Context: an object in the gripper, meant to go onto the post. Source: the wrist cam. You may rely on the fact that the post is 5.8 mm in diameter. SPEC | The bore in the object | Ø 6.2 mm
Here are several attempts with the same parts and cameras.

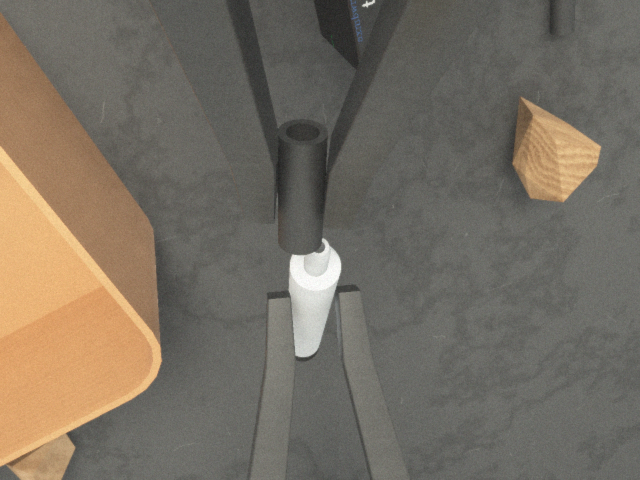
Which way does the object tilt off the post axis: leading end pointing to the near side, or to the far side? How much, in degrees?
near side, 29 deg

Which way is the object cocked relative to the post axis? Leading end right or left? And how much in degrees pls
right, 4 deg

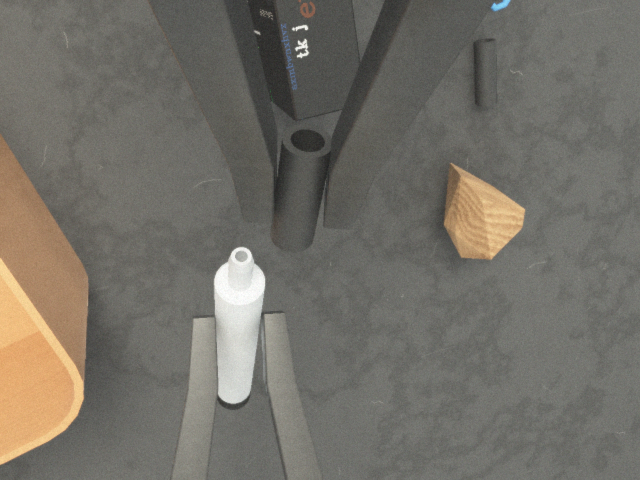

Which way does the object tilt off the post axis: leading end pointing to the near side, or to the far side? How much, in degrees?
near side, 11 deg

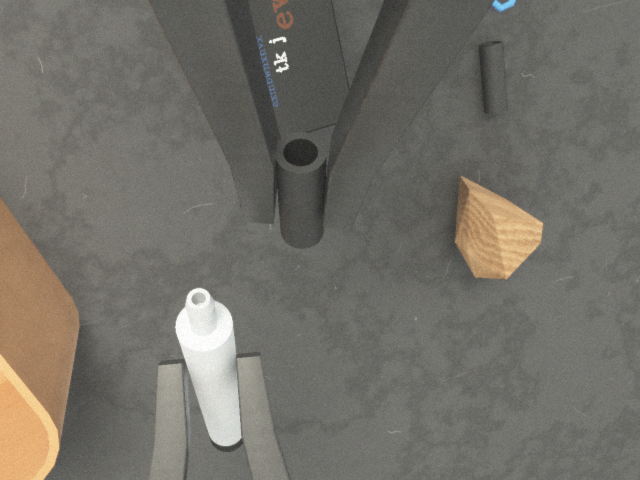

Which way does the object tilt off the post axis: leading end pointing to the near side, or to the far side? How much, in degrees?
near side, 1 deg

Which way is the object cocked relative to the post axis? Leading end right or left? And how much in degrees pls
right, 3 deg

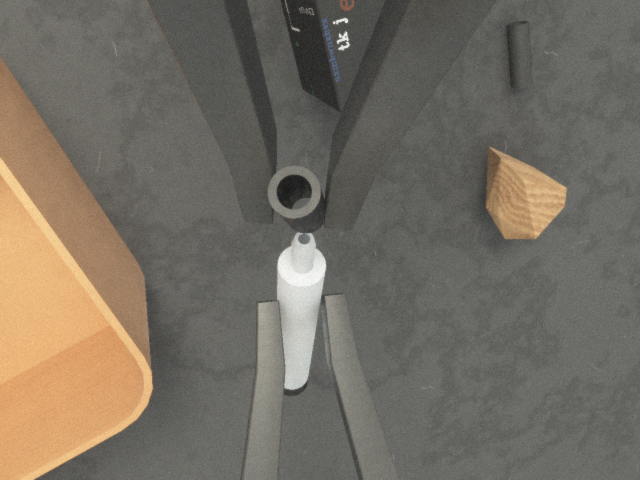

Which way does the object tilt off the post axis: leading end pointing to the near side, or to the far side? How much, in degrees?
far side, 25 deg

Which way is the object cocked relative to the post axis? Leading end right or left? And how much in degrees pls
right, 5 deg

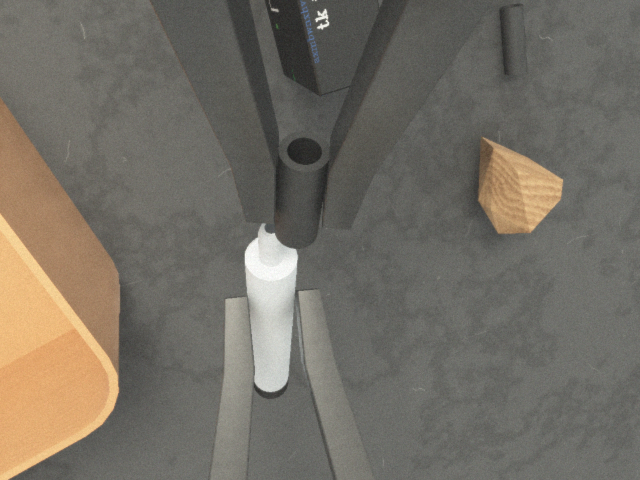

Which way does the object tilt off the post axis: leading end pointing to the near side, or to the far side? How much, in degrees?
near side, 2 deg

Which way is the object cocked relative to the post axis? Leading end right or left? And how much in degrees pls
left, 1 deg

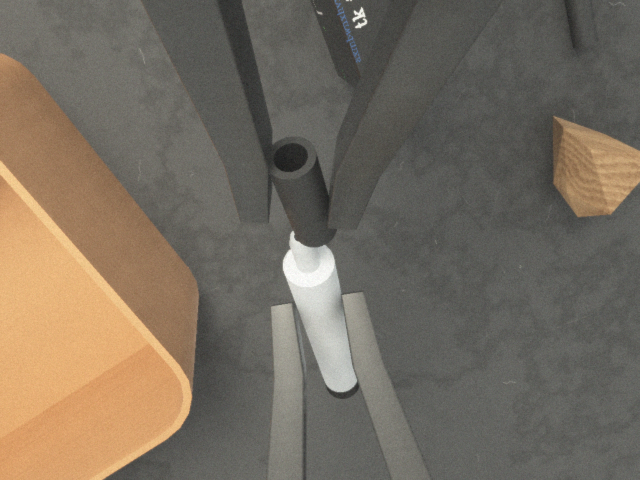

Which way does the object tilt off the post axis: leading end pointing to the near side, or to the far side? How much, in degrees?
far side, 1 deg

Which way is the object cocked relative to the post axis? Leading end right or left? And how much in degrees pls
right, 3 deg

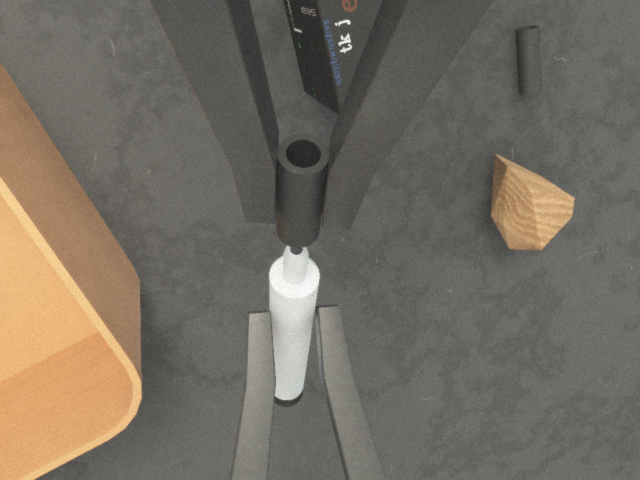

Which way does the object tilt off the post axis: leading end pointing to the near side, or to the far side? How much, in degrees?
0 deg

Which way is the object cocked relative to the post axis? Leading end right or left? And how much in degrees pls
0 deg

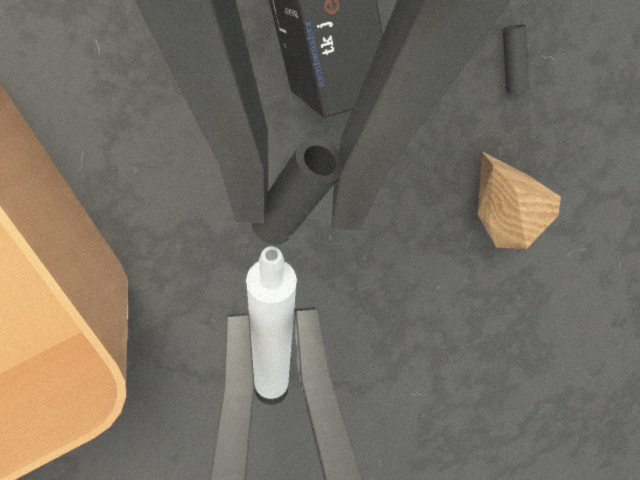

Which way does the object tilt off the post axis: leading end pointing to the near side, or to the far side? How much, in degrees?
far side, 2 deg

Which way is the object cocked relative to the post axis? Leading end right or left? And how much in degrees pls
left, 19 deg
